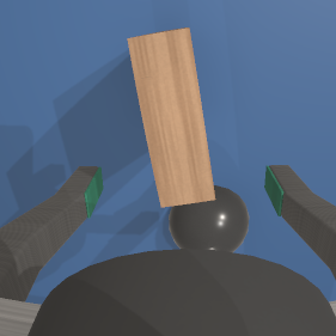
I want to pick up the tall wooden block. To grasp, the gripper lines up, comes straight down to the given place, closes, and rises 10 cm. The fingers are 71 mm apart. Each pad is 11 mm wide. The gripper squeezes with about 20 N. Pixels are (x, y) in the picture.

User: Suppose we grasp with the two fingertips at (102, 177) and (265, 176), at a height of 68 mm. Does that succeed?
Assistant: No.
